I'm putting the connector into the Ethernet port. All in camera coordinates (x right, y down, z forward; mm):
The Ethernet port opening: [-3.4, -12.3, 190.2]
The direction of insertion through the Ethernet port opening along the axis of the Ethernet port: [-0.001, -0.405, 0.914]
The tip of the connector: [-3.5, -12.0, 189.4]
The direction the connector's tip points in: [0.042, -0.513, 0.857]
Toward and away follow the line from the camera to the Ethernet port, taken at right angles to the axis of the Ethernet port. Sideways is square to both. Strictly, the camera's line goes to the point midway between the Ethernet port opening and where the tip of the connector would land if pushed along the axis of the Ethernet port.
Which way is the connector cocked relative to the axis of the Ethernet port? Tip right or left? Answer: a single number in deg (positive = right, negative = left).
+2

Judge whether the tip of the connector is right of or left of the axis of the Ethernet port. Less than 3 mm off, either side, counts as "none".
none

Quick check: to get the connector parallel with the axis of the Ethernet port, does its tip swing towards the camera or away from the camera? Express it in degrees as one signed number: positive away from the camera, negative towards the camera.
+7
